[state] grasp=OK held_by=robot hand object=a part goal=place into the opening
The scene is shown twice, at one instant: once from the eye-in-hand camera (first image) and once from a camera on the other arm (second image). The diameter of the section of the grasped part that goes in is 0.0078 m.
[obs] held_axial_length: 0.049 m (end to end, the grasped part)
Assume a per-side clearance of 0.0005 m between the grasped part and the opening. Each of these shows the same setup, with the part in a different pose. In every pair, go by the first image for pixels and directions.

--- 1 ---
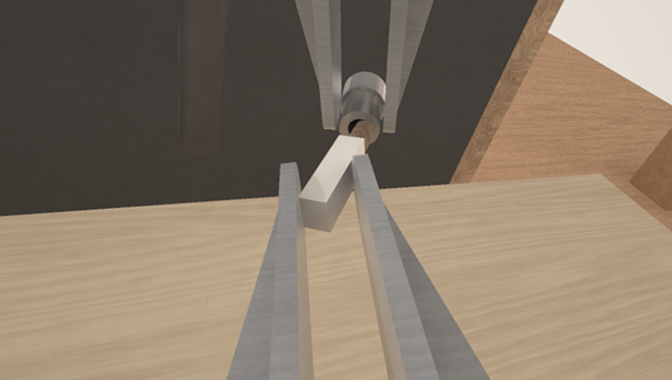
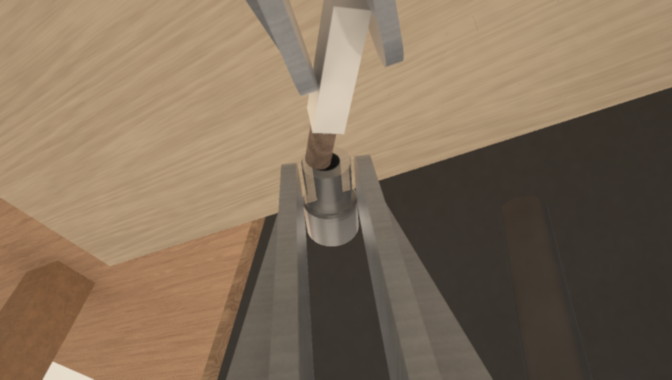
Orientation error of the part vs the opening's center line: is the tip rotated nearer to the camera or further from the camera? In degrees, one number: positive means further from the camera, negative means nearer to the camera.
-3.3
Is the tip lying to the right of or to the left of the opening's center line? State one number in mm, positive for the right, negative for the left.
+2
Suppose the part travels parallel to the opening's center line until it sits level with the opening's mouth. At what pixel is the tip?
(366, 127)

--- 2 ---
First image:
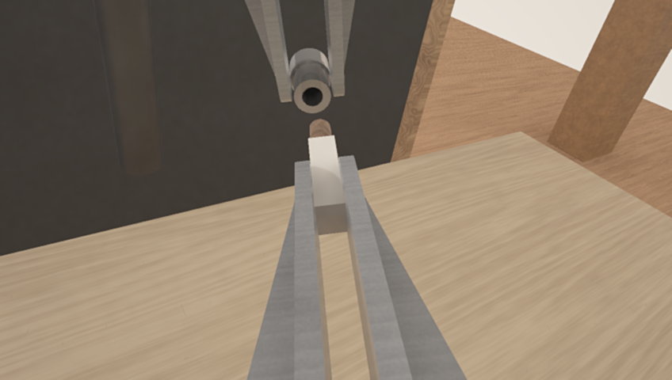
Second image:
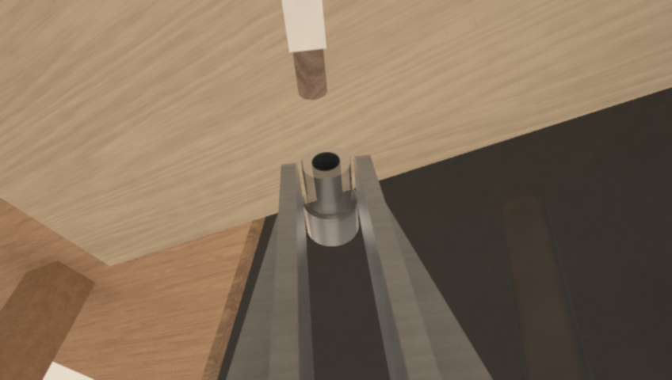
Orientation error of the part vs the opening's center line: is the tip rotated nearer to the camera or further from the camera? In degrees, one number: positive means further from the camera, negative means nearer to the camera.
-2.9
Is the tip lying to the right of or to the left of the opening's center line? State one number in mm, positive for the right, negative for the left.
+1
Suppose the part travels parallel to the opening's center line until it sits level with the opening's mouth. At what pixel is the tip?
(316, 98)

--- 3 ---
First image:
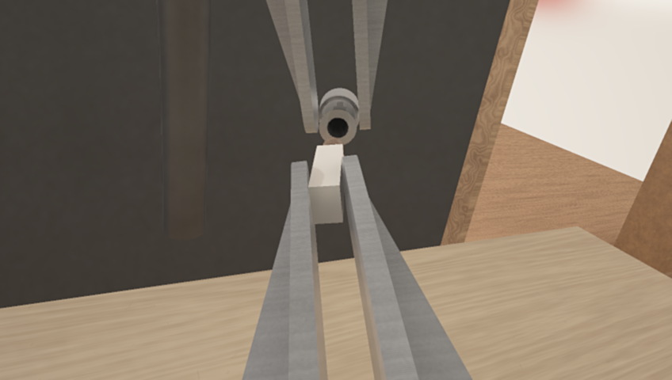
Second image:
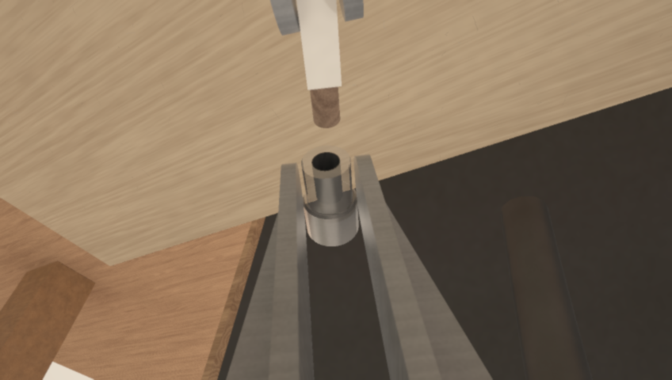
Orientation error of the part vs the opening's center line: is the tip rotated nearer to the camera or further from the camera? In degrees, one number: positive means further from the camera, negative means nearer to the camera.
+0.3
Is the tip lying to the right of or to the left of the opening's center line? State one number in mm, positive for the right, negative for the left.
-1
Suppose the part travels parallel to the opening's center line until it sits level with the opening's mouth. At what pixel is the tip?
(334, 135)

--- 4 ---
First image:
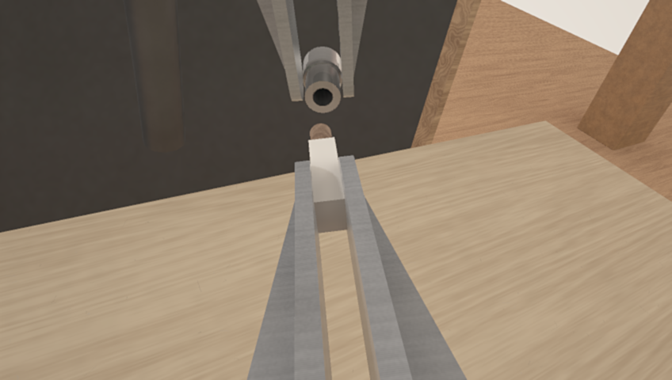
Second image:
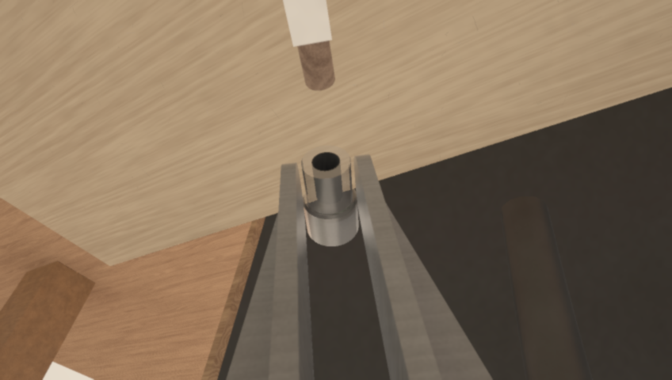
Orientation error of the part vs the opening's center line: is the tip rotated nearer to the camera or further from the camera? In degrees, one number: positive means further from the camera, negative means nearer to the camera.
+4.0
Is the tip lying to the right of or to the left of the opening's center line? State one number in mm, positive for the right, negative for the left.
-1
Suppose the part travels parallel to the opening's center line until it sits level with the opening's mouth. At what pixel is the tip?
(320, 94)

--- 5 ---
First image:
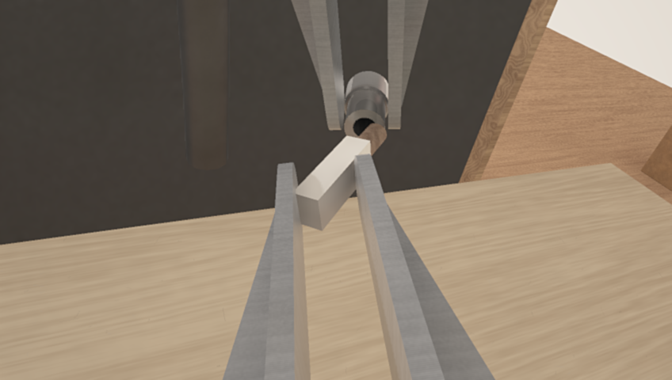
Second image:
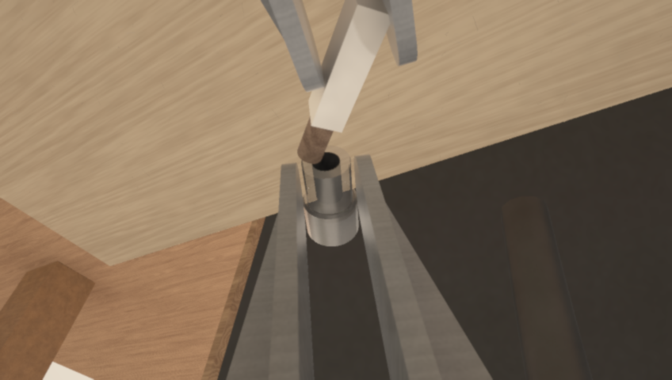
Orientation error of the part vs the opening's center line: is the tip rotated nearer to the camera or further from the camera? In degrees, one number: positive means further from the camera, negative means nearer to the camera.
-2.6
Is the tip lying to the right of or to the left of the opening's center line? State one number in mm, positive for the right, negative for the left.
+5
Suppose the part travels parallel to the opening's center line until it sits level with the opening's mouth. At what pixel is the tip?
(377, 128)
